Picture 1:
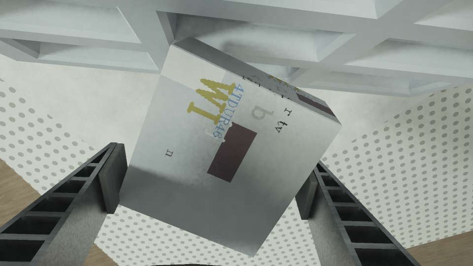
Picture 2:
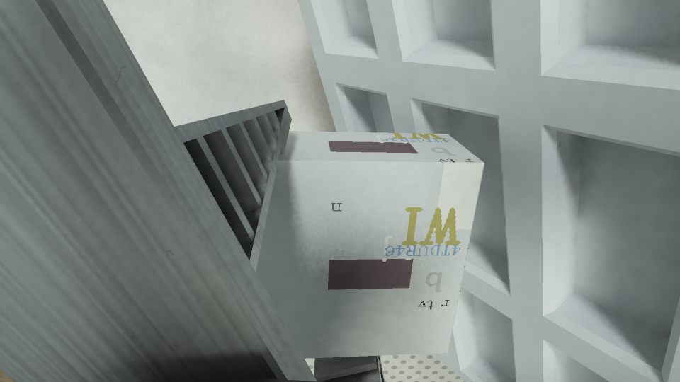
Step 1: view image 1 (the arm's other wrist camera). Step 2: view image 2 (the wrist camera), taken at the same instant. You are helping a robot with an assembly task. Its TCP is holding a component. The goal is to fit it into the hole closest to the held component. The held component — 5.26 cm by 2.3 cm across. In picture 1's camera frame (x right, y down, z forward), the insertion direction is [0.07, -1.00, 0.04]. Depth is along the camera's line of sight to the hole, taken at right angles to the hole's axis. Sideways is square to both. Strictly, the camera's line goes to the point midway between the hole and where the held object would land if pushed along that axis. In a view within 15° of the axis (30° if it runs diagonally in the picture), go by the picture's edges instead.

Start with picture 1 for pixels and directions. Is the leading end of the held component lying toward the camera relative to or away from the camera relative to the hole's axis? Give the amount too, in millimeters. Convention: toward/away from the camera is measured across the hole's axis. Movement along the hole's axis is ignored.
toward, 7.2 mm

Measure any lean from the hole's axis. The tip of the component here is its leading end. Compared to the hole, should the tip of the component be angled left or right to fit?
Left.

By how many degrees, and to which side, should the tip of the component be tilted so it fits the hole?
22° to the left

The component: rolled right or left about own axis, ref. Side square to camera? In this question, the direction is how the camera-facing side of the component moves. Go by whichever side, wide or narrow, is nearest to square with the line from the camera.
right

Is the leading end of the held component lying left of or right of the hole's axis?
right

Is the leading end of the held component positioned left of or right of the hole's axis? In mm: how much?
right, 3.4 mm

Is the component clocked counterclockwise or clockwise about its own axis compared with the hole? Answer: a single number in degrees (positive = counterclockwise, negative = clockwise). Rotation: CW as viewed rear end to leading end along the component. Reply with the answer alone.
3

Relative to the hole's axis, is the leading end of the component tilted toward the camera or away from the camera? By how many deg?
toward, 26 deg

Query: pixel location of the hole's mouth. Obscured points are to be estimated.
[252, 40]

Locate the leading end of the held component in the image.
[260, 76]

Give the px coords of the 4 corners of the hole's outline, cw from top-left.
[164, 14], [347, 35], [315, 60], [174, 45]

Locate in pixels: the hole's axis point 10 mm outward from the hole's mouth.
[250, 70]

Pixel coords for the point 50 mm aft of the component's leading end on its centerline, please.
[200, 195]

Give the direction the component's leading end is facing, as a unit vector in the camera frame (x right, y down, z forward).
[0.42, -0.82, -0.39]

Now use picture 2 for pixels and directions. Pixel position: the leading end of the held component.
[448, 243]

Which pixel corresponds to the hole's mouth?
[461, 200]

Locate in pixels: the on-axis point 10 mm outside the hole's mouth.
[437, 218]

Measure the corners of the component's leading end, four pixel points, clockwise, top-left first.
[449, 134], [485, 162], [448, 352], [424, 297]

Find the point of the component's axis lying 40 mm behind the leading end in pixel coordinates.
[295, 244]

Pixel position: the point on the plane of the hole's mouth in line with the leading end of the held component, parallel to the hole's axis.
[484, 216]

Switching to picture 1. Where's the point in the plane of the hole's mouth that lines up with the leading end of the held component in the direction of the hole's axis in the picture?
[263, 33]

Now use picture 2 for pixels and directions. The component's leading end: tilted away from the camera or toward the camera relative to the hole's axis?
toward
